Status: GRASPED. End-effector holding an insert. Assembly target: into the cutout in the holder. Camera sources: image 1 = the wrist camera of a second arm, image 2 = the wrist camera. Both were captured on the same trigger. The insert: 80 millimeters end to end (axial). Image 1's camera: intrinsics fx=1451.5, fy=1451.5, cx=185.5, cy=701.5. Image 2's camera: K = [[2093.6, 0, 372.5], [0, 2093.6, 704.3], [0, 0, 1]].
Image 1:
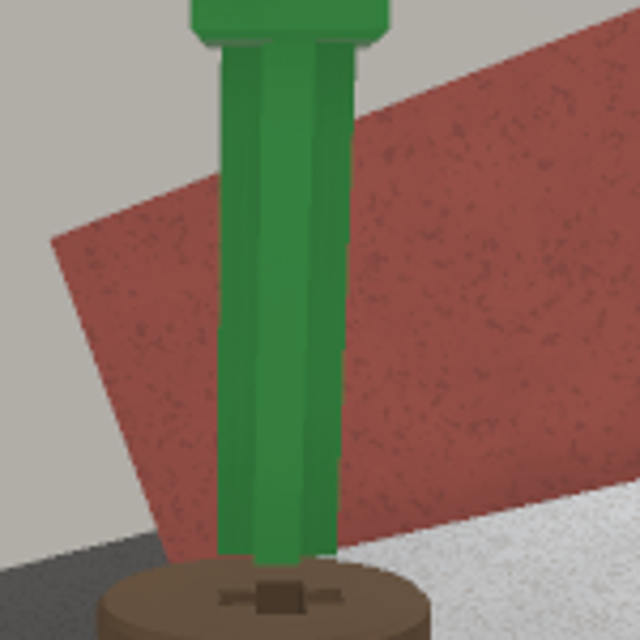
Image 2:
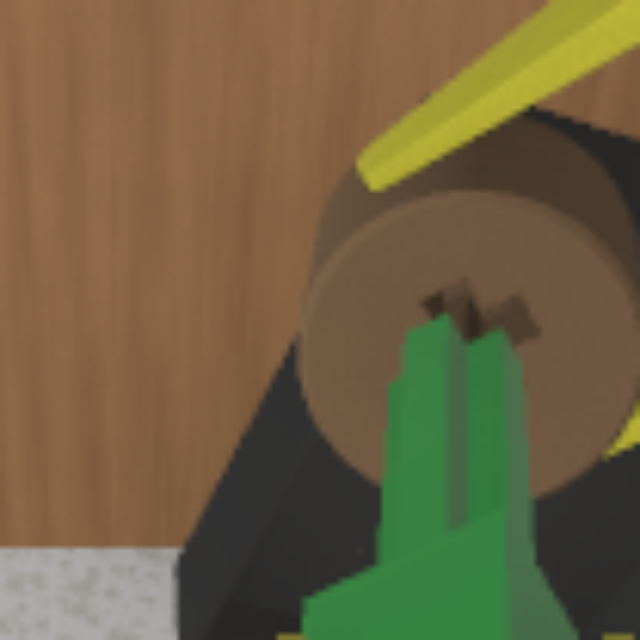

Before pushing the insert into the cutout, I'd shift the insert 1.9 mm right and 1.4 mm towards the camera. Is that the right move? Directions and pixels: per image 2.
Not yet. Tilt the insert's back end 2 deg away from the camera, pivoting on its tip. Then make that move, and push it straight in.

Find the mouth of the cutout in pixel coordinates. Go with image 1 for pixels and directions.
(279, 597)

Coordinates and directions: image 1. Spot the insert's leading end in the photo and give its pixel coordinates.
(276, 549)

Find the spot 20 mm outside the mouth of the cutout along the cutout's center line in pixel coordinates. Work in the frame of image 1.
(278, 430)

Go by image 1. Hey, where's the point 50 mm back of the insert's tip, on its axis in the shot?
(287, 101)

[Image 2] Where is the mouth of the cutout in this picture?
(474, 342)

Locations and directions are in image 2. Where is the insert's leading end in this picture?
(456, 374)

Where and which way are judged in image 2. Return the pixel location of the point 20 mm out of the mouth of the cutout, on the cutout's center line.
(471, 426)

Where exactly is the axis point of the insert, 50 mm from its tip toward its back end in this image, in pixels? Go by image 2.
(455, 602)

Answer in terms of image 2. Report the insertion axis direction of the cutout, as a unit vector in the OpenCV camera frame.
[0.05, -0.58, 0.81]

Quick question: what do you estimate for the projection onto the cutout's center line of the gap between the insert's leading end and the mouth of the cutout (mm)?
5.3 mm

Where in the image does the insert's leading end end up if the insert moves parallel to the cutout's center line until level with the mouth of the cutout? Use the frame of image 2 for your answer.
(456, 353)

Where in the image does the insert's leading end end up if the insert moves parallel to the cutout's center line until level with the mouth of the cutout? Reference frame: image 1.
(276, 591)
